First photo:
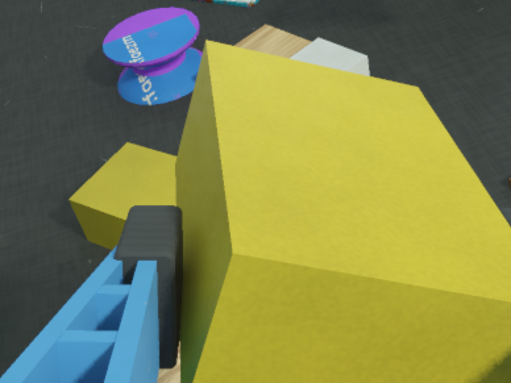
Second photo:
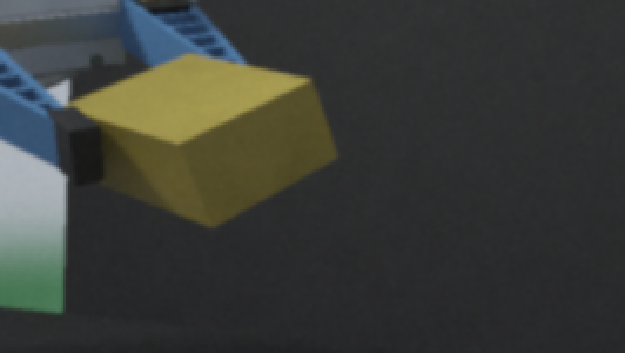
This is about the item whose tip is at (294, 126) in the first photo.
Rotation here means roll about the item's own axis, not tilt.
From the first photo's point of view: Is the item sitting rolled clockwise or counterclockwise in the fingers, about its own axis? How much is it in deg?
14 degrees clockwise
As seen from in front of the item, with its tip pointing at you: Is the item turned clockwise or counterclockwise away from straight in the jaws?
counterclockwise
